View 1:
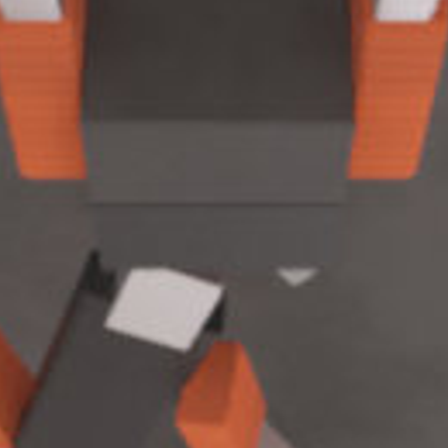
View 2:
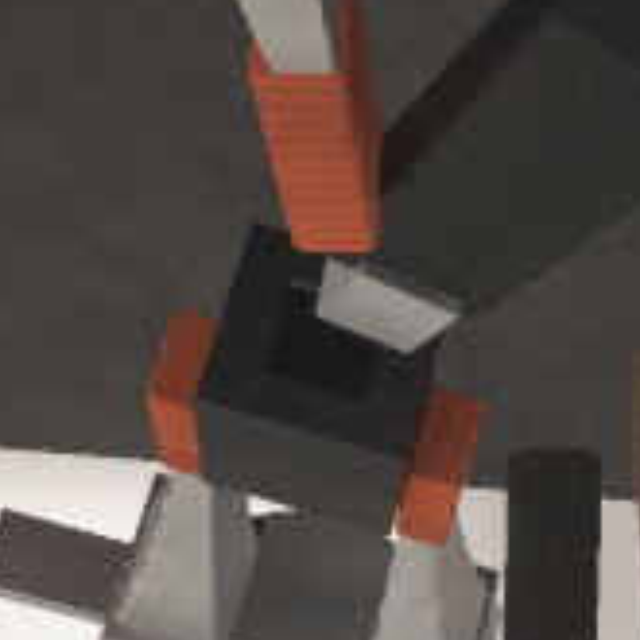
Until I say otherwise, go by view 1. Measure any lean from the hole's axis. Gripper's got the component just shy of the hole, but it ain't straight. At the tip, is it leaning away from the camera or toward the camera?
Away
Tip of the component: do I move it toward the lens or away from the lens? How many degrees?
Toward the lens, 4°
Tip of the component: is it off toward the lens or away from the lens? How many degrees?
Away from the lens, 4°
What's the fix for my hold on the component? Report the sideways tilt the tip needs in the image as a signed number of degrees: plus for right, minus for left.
-21°
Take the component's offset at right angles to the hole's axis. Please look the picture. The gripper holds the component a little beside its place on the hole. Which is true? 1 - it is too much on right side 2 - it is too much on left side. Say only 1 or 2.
2
